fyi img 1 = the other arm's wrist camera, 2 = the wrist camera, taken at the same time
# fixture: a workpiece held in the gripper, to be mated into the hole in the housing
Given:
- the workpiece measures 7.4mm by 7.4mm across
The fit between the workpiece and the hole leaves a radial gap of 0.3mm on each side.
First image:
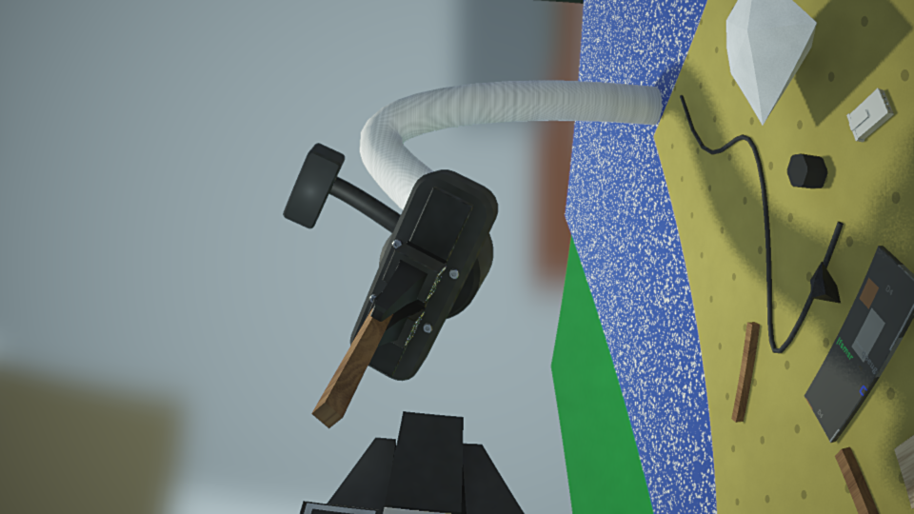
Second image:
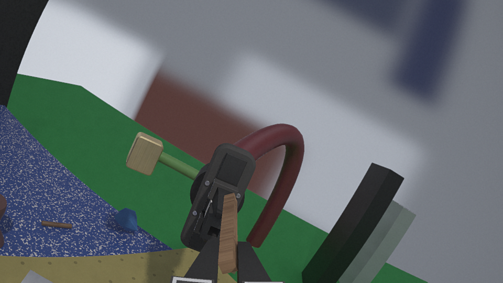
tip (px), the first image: (326, 415)
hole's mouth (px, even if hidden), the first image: (431, 436)
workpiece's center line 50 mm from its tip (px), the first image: (367, 339)
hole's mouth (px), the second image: (213, 232)
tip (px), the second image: (230, 198)
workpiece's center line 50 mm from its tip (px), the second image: (229, 235)
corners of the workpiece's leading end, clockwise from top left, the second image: (224, 195), (234, 192), (237, 201), (227, 204)
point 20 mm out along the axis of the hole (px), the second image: (212, 244)
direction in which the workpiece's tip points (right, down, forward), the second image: [-0.05, -0.21, 0.98]
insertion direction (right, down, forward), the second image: [-0.06, -0.15, 0.99]
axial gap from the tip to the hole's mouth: 5 mm
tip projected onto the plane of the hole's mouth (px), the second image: (230, 196)
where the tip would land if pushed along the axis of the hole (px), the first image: (323, 425)
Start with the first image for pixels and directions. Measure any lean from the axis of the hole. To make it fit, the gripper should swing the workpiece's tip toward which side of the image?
Right
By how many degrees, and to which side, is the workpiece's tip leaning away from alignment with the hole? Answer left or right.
4 degrees, left
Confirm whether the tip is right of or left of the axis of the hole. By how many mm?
left, 32 mm
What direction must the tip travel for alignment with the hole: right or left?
right
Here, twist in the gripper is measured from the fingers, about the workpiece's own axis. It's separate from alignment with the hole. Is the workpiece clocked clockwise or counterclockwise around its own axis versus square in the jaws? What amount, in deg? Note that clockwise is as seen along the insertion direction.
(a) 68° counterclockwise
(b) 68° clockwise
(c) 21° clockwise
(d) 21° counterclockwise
d
